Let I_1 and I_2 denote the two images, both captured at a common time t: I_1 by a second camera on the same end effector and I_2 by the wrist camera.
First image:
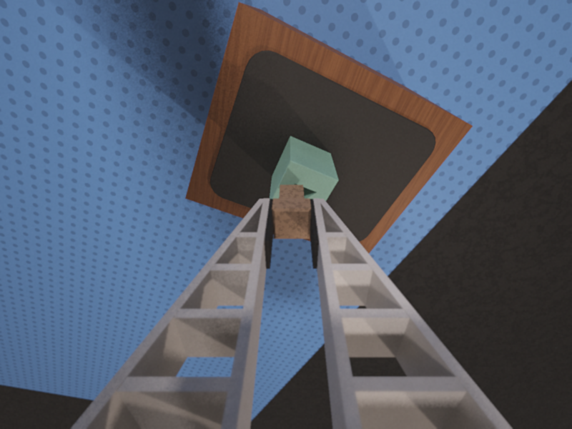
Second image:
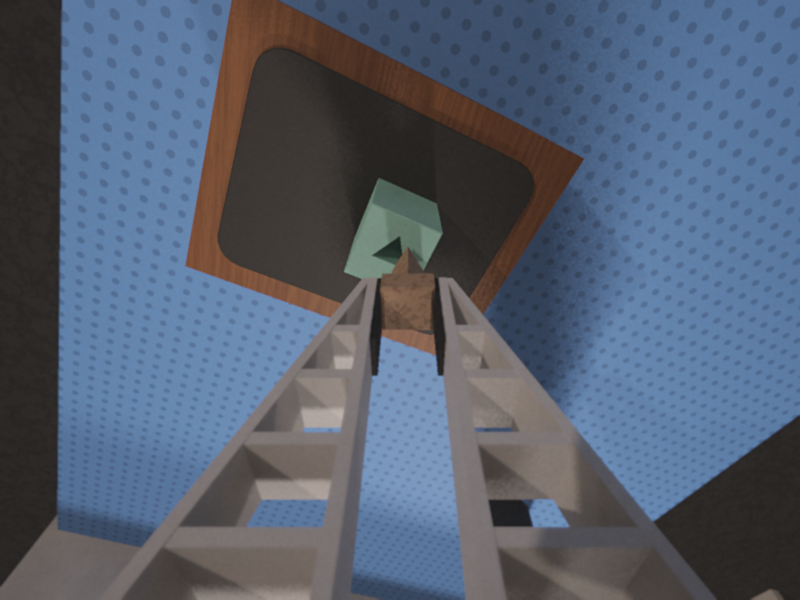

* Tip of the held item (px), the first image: [291, 190]
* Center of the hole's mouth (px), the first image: [302, 193]
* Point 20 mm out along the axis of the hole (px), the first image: [304, 216]
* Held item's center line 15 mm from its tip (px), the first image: [291, 206]
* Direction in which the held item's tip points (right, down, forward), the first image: [0.00, -0.53, 0.85]
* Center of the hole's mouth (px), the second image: [391, 253]
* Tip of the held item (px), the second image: [407, 262]
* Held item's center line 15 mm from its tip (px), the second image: [407, 284]
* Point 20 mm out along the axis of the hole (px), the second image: [389, 280]
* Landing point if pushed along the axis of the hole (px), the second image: [407, 260]
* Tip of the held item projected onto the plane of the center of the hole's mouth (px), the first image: [291, 188]

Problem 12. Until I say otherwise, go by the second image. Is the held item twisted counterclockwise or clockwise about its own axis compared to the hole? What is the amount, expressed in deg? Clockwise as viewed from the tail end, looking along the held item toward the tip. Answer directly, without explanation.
24° counterclockwise

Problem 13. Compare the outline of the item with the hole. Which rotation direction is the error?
Counterclockwise

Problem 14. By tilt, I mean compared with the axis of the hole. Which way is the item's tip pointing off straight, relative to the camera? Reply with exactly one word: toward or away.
toward

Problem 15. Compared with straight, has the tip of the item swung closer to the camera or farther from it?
closer

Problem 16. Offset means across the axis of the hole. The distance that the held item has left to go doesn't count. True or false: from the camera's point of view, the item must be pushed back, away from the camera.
False

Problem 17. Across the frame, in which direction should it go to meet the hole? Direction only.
left

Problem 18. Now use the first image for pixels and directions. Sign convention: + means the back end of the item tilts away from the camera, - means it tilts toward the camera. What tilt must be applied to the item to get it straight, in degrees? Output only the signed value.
+2

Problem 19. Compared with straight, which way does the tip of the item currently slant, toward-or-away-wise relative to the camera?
Away from the camera
